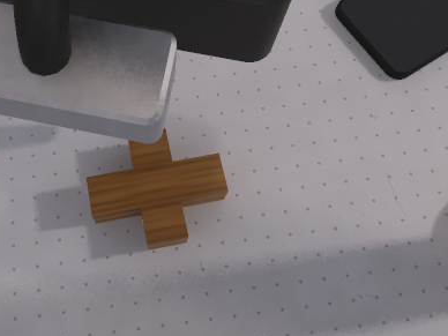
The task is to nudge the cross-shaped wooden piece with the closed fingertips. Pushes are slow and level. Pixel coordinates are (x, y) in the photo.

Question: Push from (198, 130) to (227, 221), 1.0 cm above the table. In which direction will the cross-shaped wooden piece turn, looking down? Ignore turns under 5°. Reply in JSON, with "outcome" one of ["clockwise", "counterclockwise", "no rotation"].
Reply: {"outcome": "clockwise"}
